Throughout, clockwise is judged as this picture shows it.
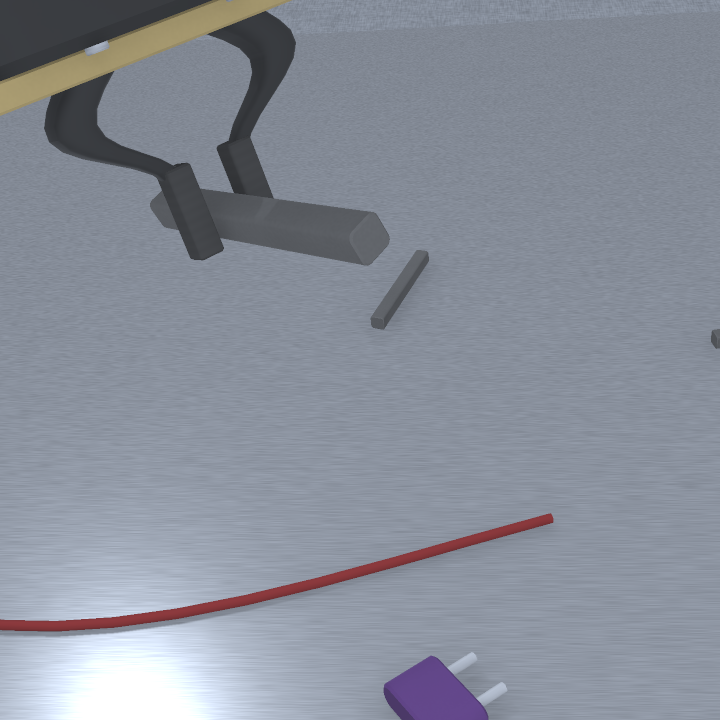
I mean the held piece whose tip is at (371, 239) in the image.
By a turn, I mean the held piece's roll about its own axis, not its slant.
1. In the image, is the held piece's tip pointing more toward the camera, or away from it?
Toward
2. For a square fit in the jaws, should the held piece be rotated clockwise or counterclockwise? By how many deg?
Clockwise, 17 degrees
